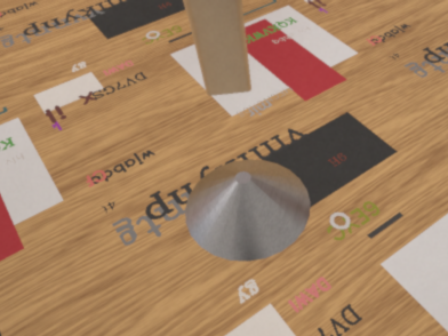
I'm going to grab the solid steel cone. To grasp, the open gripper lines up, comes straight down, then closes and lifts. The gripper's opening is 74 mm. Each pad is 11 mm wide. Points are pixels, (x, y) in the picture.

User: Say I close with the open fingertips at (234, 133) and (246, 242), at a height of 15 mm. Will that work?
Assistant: No
